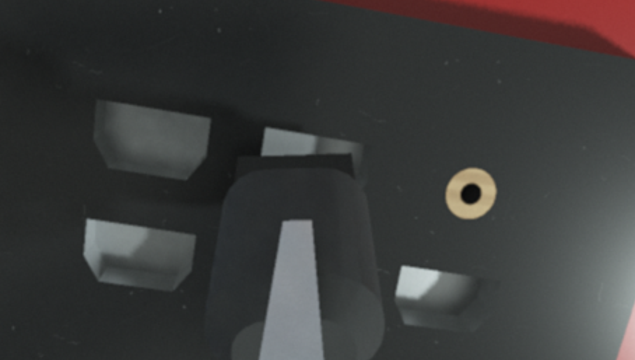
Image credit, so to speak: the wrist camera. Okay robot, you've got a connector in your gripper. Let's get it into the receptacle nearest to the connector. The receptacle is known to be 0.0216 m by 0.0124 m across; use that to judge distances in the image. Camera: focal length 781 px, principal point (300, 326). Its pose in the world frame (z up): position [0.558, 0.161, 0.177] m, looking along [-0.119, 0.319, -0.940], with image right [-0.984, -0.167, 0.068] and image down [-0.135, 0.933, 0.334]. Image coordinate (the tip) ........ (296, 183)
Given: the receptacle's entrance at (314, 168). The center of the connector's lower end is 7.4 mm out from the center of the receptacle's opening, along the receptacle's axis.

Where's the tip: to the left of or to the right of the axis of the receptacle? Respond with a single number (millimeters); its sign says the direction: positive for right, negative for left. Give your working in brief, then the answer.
Tip at (296, 183), receptacle at (314, 168)
Gap along the axis ≈ 7.4 mm
Pushed straight in, it lands at (293, 177)
Its miss has a component of 21.1 px left
Scale that way ≈ 5.03 px/mm
Offset = 21.1 / 5.03 = 4.2 mm
Answer: -4.2
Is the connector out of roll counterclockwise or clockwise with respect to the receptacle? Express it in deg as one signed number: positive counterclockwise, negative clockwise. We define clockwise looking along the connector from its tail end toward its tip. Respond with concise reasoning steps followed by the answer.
Across its tip, its midline runs from (240, 185) to (351, 181)
Matched to the receptacle, that would run from (241, 174) to (350, 192)
So it's rolled about 12° counterclockwise
Answer: 12
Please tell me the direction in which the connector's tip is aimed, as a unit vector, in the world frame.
[-0.02, -0.30, -0.95]
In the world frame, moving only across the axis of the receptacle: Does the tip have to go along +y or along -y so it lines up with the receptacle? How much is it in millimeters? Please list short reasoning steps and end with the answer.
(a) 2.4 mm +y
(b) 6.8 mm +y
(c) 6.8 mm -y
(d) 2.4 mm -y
Move right ≈ 4.2 mm, along [-0.99, -0.17, 0.00]
Move toward the bottom of the picture ≈ -1.7 mm, along [-0.17, 0.99, 0.00]
y: 4.2 × -0.17 + -1.7 × 0.99 = -2.4 mm
Answer: d
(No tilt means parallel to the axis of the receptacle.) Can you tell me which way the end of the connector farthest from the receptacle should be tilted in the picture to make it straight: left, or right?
Right
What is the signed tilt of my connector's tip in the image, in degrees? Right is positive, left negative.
4°
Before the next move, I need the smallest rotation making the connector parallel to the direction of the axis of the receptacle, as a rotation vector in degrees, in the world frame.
[17, -1, 0]
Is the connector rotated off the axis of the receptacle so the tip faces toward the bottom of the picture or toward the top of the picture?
Up
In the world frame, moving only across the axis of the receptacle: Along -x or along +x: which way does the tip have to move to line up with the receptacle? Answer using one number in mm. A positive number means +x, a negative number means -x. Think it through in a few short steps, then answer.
Move right ≈ 4.2 mm, along [-0.99, -0.17, 0.00]
Move toward the bottom of the picture ≈ -1.7 mm, along [-0.17, 0.99, 0.00]
x: 4.2 × -0.99 + -1.7 × -0.17 = -3.9 mm
Answer: -3.9
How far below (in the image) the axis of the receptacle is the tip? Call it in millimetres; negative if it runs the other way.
1.7
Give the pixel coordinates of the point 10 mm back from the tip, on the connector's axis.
(295, 208)
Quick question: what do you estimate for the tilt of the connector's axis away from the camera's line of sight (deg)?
26
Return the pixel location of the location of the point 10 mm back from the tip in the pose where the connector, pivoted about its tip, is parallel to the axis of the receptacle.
(299, 192)
